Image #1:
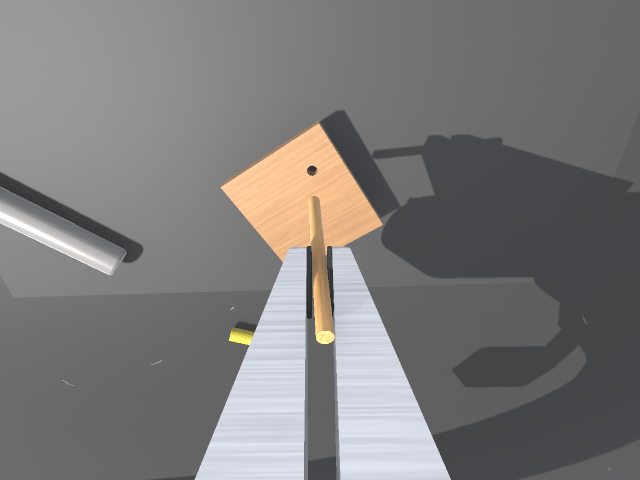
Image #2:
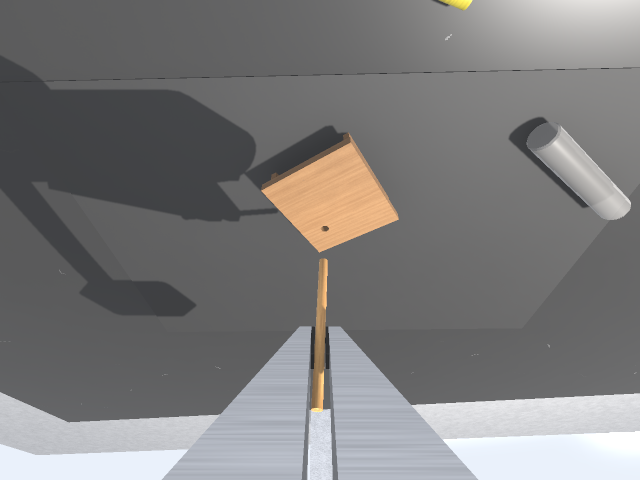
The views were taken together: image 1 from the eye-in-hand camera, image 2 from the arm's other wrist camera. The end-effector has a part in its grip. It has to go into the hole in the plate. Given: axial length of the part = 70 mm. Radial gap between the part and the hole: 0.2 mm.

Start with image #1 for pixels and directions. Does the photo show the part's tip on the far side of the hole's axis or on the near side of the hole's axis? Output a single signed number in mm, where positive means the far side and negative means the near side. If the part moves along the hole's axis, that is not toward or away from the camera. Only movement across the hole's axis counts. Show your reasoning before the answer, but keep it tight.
Image #1: tip at (314, 201), hole at (312, 170)
Image #2: tip at (323, 261), hole at (324, 228)
Let g be the gap along the axis, d the offset away from image #1's camera, and s the offset to the right in image #1
s ≈ 1.0 mm
In image #1 it looks 11.0 mm out along the axis: 0.36 g + 0.93 d - 0.01 s = 11.0
In image #2 it looks 16.0 mm out along the axis: 0.7 g - 0.71 d - 0.04 s = 16.0
Solving: g = 25.1 mm, d = 2.1 mm
=> 2.1

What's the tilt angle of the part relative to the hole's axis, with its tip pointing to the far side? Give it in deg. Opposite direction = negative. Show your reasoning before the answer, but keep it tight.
If it were straight, the part would be seen about 25° from end-on
It's seen about 26° from end-on
Its tail end leans 26 - 25 = 1° to the far side, so its tip points to the near side
=> -1

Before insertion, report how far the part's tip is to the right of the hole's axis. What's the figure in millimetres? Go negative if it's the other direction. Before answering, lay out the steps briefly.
Tip at (314, 201), hole at (312, 170)
Gap along the axis ≈ 25.0 mm
Pushed straight in, it lands at (314, 175)
Its miss has a component of 2.3 px right
Scale that way ≈ 2.36 px/mm
Offset = 2.3 / 2.36 = 1.0 mm
=> 1.0
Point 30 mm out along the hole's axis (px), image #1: (311, 201)
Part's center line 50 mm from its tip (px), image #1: (320, 283)
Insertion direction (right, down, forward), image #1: [-0.01, -0.54, 0.84]
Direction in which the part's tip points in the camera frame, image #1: [-0.05, -0.54, 0.84]
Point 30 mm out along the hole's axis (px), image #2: (325, 271)
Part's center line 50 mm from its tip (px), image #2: (319, 357)
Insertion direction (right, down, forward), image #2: [0.00, -0.72, 0.69]
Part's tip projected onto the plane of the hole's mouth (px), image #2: (323, 225)

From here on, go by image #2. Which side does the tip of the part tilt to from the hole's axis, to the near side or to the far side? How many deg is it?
Far side, 1°
